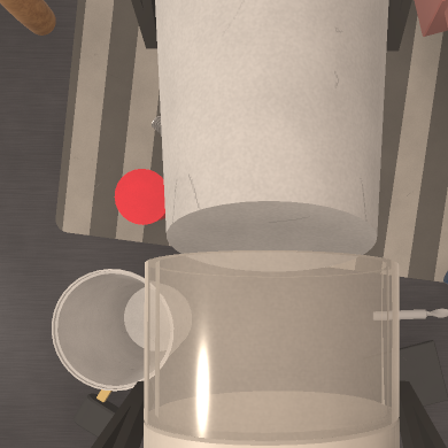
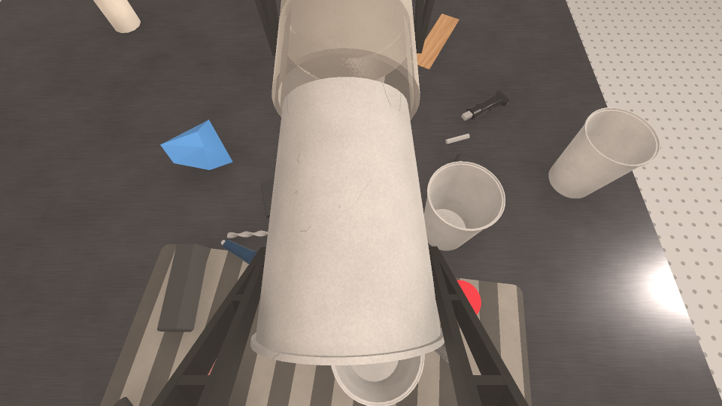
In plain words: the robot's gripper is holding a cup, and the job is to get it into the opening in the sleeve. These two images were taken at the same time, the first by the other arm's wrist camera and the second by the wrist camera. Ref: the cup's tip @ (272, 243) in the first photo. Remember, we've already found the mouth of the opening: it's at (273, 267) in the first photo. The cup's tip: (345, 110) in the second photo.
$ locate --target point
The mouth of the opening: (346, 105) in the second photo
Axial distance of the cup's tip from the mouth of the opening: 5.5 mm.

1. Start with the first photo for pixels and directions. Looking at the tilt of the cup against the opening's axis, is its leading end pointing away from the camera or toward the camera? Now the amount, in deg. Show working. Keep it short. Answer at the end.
Leading end at (272, 243)
50 mm back along its center line: (273, 66)
If it were straight, that would be at (273, 44)
The difference has a component of 18.3 px away from the camera
At about 2.01 px/mm, that's 18.3 / 2.01 = 9.1 mm
Its back end leans asin(9.1 / 50) = 10° that way, so its leading end points toward the camera
So: 10° toward
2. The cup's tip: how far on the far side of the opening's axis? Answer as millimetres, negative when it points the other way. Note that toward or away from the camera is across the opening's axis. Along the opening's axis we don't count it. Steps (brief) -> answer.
The first photo: leading end at (272, 243), opening at (273, 267)
The second photo: leading end at (345, 110), opening at (346, 105)
Let g be the gap along the axis, d the offset away from the first photo's camera, and s the offset to the right in the first photo
s ≈ -0.1 mm
In the first photo it looks 5.9 mm out along the axis: 0.99 g - 0.1 d = 5.9
In the second photo it looks 2.1 mm out along the axis: 0.8 g + 0.6 d + 0.06 s = 2.1
Solving: g = 5.6 mm, d = -3.9 mm
So: -3.9
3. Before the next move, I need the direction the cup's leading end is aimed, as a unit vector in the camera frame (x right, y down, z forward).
[0.01, 0.98, -0.20]
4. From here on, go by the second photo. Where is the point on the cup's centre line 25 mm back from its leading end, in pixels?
(346, 168)
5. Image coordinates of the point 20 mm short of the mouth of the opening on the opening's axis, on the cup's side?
(346, 145)
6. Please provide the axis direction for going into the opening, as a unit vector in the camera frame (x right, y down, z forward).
[-0.01, -0.94, 0.35]
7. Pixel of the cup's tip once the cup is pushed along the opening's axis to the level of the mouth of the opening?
(346, 99)
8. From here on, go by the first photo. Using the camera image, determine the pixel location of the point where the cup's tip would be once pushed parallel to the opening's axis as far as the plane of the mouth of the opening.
(272, 265)
